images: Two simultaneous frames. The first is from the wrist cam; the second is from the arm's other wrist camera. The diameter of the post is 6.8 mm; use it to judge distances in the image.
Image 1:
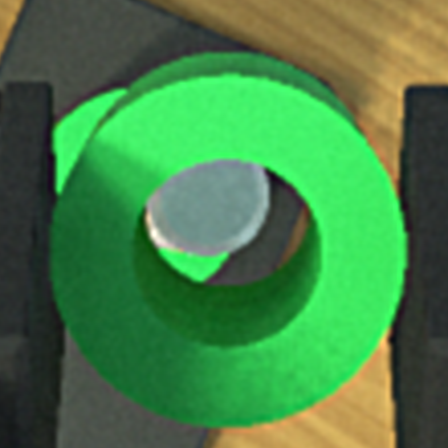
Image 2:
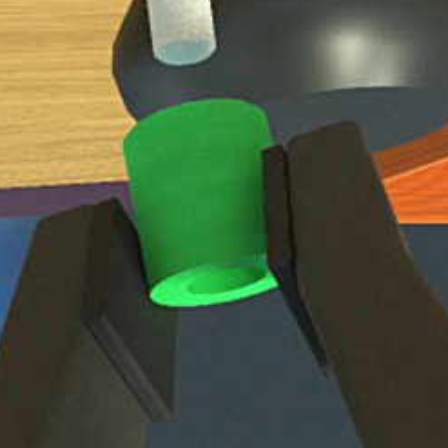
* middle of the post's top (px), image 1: (209, 194)
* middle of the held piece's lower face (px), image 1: (227, 204)
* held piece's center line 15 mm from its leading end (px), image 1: (227, 247)
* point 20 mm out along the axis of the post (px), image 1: (257, 194)
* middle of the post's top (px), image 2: (185, 56)
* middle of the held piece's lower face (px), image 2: (194, 131)
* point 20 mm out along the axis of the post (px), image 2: (208, 236)
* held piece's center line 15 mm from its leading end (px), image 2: (222, 264)
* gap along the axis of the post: 8.6 mm
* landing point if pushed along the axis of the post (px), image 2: (184, 55)
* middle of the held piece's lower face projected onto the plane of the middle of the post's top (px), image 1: (208, 204)

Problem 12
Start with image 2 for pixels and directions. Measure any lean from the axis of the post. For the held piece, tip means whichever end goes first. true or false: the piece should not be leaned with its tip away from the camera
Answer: true

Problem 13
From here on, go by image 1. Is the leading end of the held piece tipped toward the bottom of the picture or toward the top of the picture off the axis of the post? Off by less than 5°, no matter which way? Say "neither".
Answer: up
